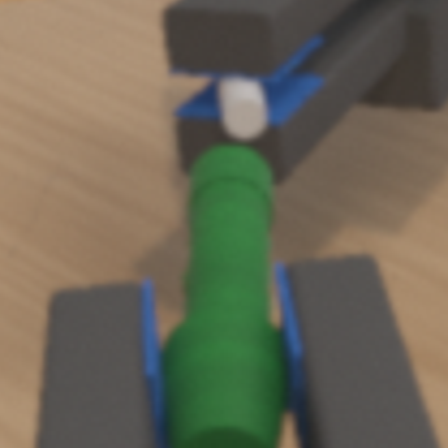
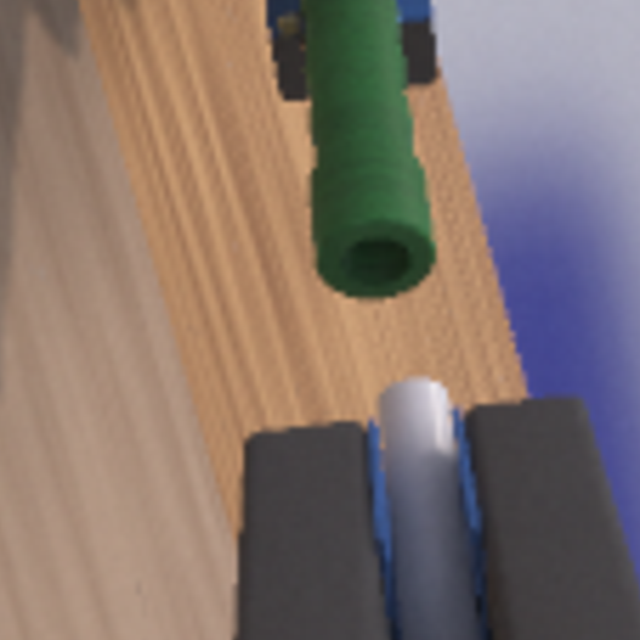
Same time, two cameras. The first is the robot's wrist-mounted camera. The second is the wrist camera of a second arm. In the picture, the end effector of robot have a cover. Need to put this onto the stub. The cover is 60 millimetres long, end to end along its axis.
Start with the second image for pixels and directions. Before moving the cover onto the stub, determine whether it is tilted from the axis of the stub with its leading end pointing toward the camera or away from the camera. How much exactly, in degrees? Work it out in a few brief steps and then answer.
Leading end at [375, 262]
30 mm back along its center line: [351, 33]
If it were straight, that would be at [348, 16]
The difference has a component of 17.0 px away from the camera
At about 7.52 px/mm, that's 17.0 / 7.52 = 2.3 mm
Its tail end leans asin(2.3 / 30) = 4° that way, so its leading end points toward the camera
Final answer: toward, 4 degrees

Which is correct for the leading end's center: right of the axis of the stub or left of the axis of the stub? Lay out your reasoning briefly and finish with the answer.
Leading end at [375, 262], stub at [412, 399]
Gap along the axis ≈ 16.8 mm
Pushed straight on, it lands at [394, 423]
Its miss has a component of 20.7 px left
Scale that way ≈ 12.49 px/mm
Offset = 20.7 / 12.49 = 1.7 mm
Final answer: left

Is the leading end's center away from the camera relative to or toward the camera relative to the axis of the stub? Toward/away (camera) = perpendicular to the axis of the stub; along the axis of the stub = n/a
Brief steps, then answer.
The second image: leading end at [375, 262], stub at [412, 399]
The first image: leading end at [230, 182], stub at [245, 118]
Let g be the gap along the axis, d the offset away from the second image's camera, and s the offset to the right in the second image
s ≈ -1.7 mm
In the second image it looks 12.2 mm out along the axis: 0.83 g - 0.55 d = 12.2
In the first image it looks -3.4 mm across the axis (right is positive): -1.0 d + 0.09 s = -3.4
Solving: g = 16.9 mm, d = 3.2 mm
Final answer: away

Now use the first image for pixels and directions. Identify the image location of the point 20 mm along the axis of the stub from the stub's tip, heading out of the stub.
[257, 178]

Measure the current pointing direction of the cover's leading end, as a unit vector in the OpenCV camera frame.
[-0.03, -0.44, 0.90]

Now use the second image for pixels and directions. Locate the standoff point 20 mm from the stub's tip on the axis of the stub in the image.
[389, 207]

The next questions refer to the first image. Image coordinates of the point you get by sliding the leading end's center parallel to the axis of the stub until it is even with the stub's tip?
[222, 132]

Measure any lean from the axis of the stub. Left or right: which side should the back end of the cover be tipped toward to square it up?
Right

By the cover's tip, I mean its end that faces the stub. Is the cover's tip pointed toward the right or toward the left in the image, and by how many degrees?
Toward the right, 4°
